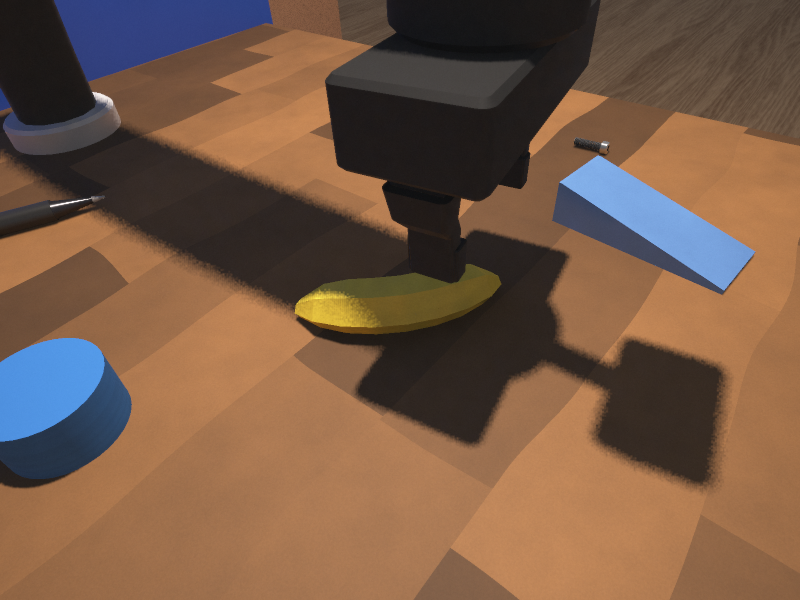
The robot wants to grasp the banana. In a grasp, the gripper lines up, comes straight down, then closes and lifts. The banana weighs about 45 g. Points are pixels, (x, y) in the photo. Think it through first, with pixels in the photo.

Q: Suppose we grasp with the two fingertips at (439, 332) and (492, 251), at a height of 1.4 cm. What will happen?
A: Way in: clear.
The fingers overlap it by 1.1 cm from their tips.
They meet a corner or a slope.
That's too steep for friction to hold.
Answer: It slips out of the fingers as they lift.
